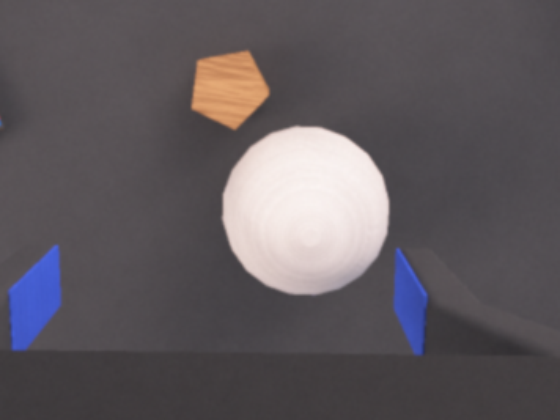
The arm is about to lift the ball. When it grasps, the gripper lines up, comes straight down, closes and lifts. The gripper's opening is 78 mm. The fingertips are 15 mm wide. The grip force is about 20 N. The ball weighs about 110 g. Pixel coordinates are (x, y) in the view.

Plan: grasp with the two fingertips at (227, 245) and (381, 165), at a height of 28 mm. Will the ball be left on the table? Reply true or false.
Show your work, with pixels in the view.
Way in: clear.
The fingers overlap it by 43 mm from their tips.
Width at the pads: 71 mm
Once gripped, the pads press on it head-on.
Weight: about 110 g
Center of mass: (305, 208), 1 mm horizontally from the middle of where it's gripped
The pads can hold that.
Answer: false
